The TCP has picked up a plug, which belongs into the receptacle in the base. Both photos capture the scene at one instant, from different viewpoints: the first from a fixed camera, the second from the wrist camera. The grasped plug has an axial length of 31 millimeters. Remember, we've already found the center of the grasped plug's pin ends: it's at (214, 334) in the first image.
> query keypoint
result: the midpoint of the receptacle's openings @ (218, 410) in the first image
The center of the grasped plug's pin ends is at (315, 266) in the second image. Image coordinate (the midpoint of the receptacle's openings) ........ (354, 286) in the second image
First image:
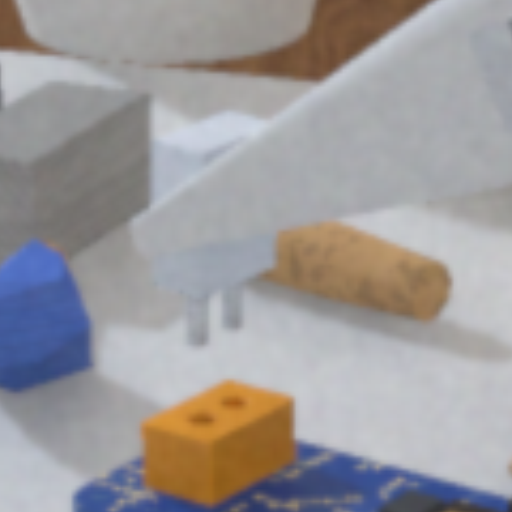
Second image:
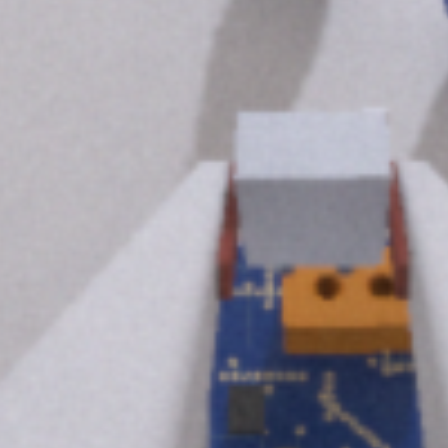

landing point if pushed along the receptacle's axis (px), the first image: (216, 429)
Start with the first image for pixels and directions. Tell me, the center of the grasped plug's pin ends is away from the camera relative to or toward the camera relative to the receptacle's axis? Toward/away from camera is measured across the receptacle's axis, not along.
toward
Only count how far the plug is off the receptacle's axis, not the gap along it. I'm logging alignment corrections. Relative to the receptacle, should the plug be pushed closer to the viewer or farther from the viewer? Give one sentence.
It should be pushed farther from the viewer.
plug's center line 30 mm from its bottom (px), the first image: (215, 139)
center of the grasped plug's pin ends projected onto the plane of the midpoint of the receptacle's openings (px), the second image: (315, 313)
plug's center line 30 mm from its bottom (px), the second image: (312, 149)
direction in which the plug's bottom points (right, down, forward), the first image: [-0.05, 0.92, 0.40]
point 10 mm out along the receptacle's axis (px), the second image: (356, 254)
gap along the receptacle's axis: 14.8 mm
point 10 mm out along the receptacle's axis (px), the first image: (217, 347)
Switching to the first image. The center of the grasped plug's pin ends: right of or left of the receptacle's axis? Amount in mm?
left, 0.3 mm
